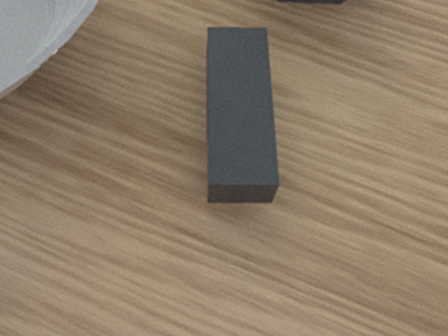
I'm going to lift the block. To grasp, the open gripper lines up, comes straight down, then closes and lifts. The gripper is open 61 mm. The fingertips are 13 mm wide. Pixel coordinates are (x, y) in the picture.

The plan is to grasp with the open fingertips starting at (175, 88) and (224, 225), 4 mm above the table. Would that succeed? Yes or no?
No
